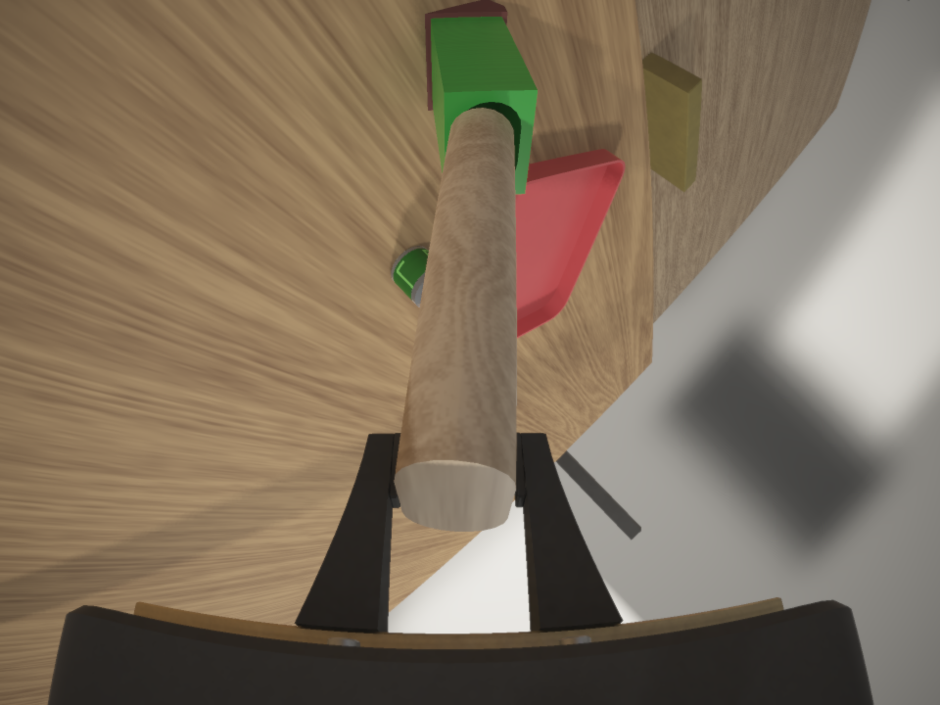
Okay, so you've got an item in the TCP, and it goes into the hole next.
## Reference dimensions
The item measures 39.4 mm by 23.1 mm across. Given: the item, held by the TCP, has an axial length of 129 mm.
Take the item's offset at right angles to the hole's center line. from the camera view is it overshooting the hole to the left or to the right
to the left

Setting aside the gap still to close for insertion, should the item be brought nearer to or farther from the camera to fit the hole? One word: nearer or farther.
farther

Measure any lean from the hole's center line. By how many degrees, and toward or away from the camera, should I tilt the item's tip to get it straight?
7.3 degrees, toward the camera.

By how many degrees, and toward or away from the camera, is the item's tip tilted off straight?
7.3 degrees, away from the camera.

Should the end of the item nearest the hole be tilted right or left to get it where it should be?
left

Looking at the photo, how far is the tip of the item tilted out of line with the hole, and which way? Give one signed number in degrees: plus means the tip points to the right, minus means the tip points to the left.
8.7°
